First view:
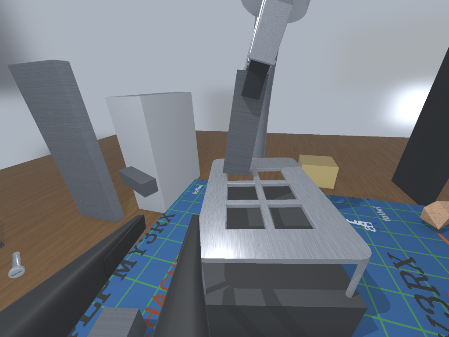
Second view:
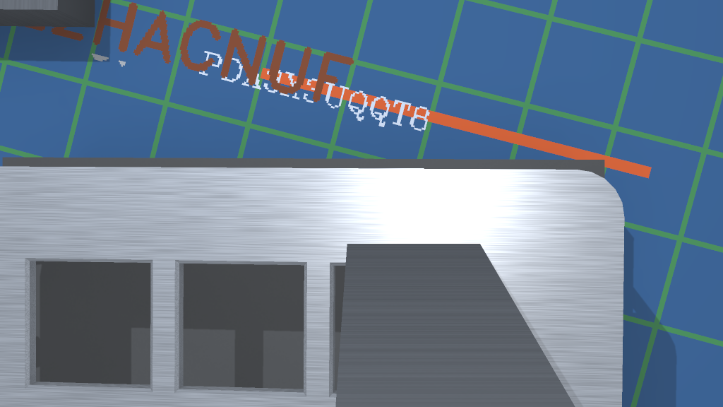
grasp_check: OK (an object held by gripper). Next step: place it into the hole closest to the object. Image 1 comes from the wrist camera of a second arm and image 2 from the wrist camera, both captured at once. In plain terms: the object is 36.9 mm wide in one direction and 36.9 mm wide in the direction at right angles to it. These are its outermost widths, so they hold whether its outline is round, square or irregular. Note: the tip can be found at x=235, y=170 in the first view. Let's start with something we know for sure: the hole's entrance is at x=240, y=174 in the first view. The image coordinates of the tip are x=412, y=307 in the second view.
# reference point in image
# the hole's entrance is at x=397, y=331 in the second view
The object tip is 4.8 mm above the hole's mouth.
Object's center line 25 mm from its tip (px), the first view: x=237, y=154
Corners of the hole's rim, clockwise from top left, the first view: x=228, y=169, x=251, y=168, x=254, y=180, x=227, y=180
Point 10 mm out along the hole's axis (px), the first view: x=240, y=168
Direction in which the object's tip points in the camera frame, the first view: [-0.13, 0.93, 0.35]
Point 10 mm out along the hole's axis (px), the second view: x=395, y=337
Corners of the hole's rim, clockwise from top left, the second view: x=333, y=265, x=462, y=267, x=461, y=397, x=332, y=394
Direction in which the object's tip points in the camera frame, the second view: [0.00, -0.18, 0.98]
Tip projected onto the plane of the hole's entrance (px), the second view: x=413, y=305
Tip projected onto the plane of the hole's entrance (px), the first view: x=235, y=172
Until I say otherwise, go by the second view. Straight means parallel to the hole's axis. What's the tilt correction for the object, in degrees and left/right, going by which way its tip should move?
5° right
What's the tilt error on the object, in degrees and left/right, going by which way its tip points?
5° left
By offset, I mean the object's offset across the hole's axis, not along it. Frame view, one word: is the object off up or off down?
up
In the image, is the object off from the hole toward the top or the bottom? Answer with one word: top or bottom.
top
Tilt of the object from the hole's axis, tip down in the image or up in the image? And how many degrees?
10 degrees up
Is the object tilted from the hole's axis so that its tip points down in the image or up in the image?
Up
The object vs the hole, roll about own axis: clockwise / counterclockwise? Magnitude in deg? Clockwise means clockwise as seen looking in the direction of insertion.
0 degrees
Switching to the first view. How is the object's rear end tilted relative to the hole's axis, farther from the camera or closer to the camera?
Farther
